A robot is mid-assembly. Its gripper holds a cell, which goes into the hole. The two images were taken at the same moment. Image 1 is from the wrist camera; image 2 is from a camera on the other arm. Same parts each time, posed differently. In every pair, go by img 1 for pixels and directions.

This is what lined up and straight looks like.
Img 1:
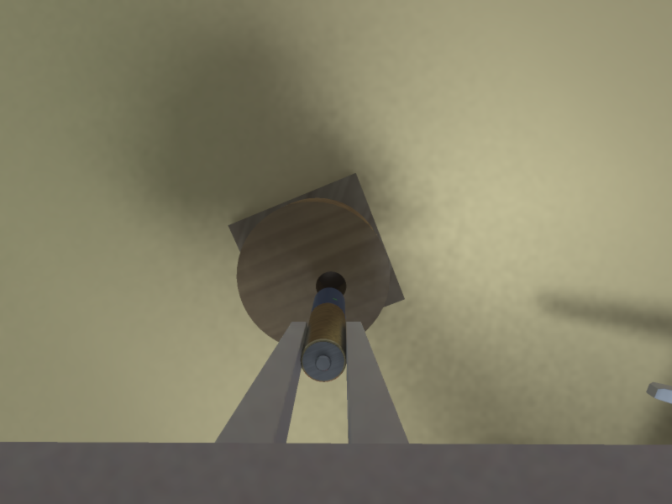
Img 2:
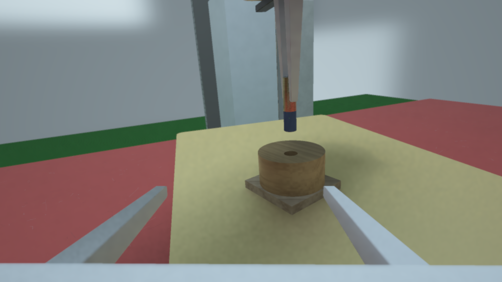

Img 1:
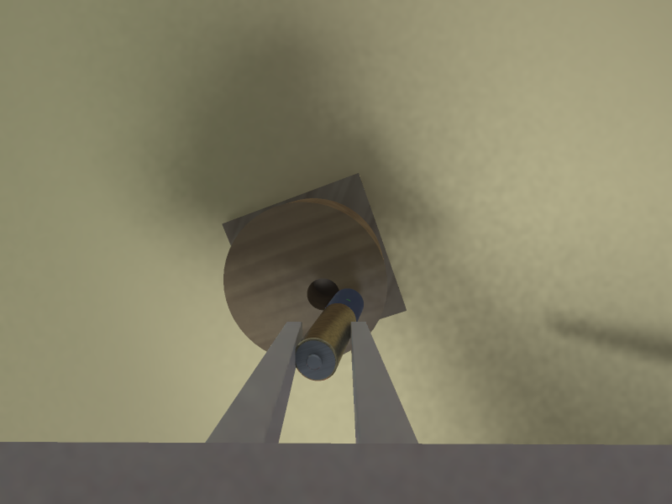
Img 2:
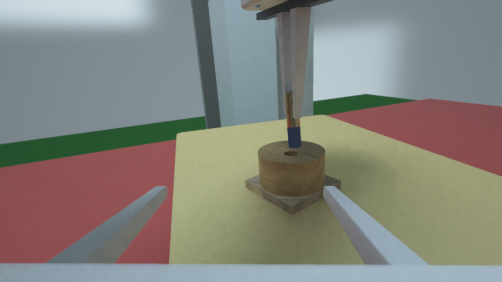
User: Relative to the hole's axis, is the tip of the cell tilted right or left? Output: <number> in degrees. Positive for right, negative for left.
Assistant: 7.4
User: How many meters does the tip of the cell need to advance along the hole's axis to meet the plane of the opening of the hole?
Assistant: 0.009 m

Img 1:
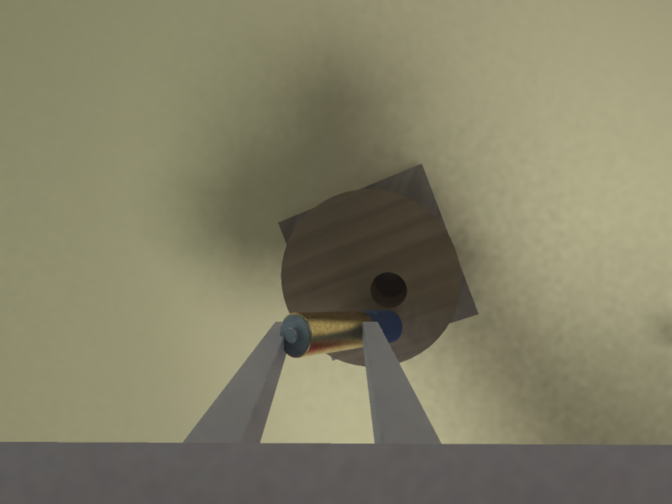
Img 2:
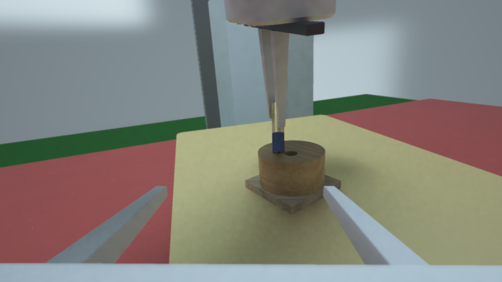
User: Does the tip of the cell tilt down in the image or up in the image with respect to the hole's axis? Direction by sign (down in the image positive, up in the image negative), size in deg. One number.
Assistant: 10.7
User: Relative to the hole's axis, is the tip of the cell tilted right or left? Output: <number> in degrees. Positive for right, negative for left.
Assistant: 27.4
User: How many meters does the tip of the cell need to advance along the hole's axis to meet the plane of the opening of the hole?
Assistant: 0.002 m

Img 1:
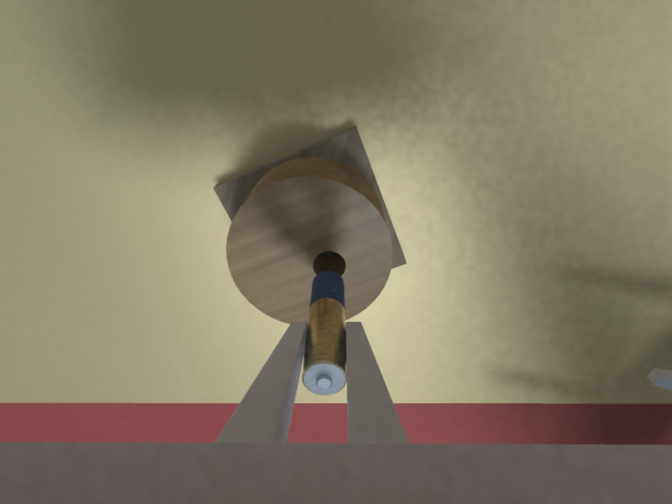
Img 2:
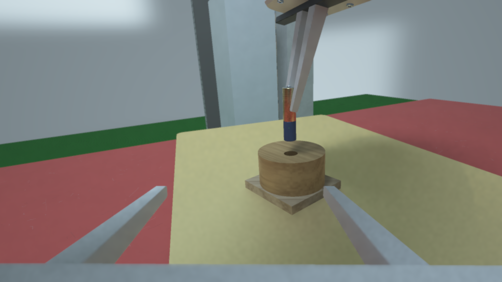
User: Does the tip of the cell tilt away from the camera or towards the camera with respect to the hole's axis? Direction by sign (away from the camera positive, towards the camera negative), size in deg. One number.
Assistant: 0.1
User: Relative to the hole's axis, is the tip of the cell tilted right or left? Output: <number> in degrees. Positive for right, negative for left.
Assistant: -0.1
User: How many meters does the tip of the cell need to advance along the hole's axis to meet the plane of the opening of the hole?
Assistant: 0.012 m

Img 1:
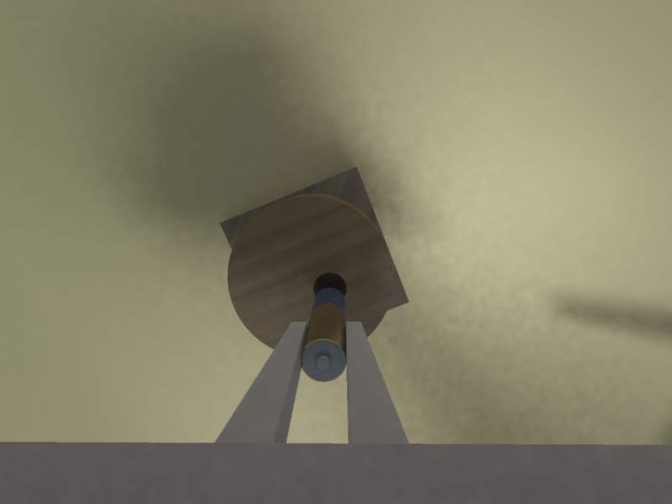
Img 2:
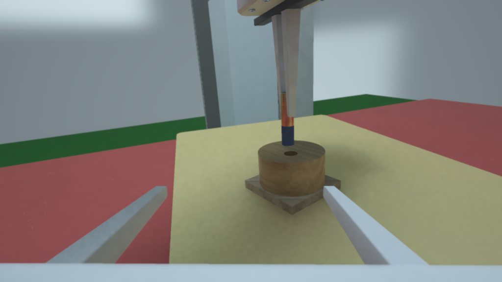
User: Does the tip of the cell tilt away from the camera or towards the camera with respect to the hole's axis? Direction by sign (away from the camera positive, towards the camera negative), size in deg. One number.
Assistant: 0.0
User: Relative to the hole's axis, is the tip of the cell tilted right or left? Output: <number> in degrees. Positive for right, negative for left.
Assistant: 0.0
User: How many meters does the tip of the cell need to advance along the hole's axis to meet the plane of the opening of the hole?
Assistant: 0.009 m
